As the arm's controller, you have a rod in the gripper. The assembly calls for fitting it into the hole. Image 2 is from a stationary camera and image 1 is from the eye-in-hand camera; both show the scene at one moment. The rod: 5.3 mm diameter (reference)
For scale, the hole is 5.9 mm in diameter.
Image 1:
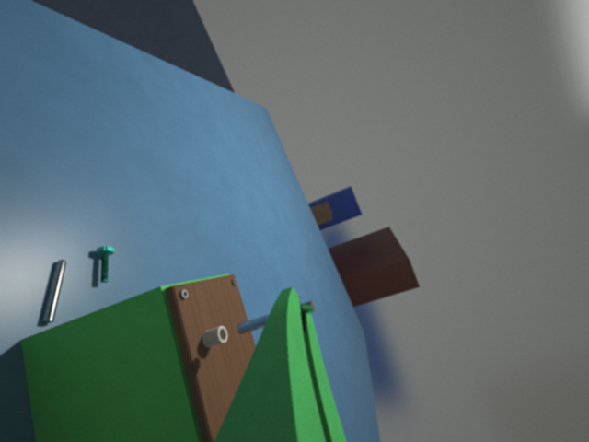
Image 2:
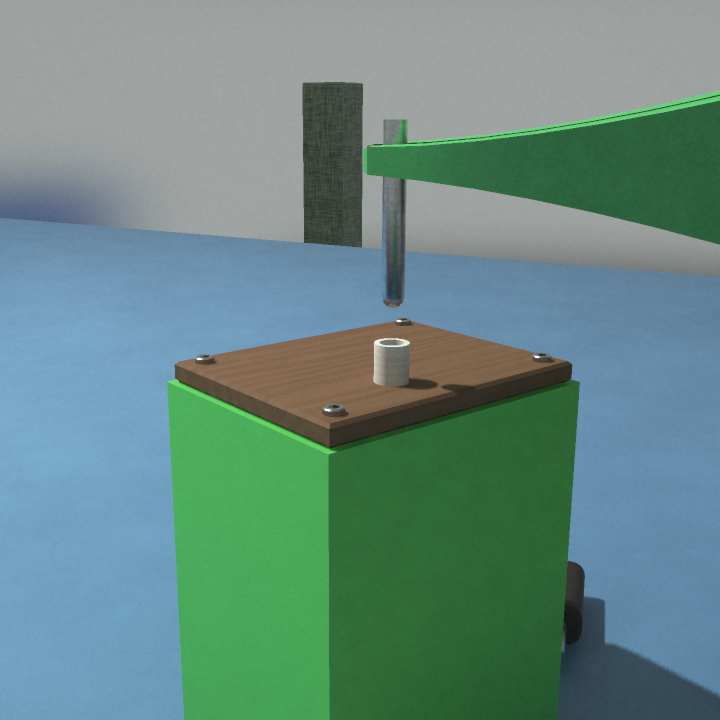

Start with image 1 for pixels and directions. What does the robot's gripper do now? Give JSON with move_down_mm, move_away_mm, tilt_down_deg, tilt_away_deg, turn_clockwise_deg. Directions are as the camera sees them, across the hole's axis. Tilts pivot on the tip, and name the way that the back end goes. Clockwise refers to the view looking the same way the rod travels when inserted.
{"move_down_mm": -0.1, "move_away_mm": 0.1, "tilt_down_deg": 0, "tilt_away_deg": 0, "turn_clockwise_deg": 0}
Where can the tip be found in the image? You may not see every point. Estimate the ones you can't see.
[236, 329]
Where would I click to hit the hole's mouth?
[222, 334]
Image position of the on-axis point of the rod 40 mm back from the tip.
[309, 307]
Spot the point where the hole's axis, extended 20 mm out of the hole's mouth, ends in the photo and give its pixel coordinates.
[257, 323]
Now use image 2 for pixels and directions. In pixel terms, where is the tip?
[392, 307]
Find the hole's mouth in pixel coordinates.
[391, 342]
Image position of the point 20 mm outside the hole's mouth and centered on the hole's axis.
[393, 257]
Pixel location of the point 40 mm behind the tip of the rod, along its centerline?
[395, 128]
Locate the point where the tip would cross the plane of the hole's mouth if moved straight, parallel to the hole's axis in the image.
[392, 342]
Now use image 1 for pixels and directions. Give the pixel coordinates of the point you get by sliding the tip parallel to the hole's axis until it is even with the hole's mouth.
[222, 334]
